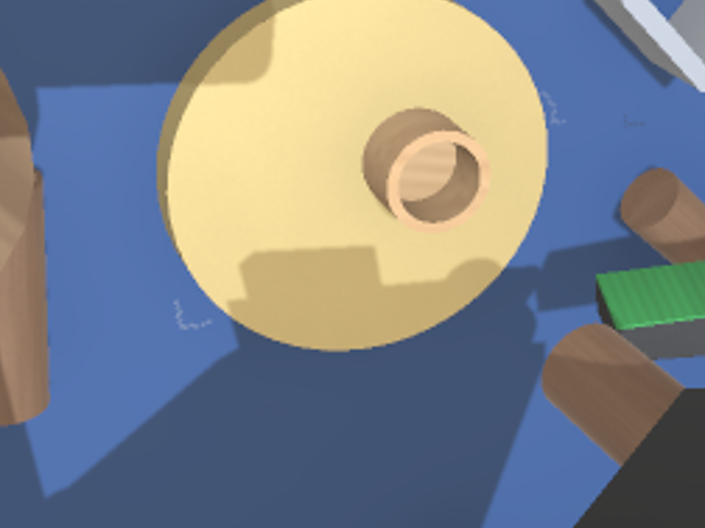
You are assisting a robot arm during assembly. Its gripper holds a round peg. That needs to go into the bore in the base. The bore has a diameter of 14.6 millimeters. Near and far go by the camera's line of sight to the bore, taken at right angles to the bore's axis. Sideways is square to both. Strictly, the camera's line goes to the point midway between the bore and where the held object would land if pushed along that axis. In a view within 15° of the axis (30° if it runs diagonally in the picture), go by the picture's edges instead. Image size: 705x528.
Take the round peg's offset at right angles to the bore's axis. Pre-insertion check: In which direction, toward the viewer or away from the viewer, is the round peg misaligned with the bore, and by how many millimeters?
Away from the viewer, 8.7 mm

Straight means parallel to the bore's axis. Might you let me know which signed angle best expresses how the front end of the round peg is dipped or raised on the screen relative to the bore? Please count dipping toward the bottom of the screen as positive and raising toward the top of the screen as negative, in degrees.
+2°

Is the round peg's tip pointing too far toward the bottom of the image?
Yes

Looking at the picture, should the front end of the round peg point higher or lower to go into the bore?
higher

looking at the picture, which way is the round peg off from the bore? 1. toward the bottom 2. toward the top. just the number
1

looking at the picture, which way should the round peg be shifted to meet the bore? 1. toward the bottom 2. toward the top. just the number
2
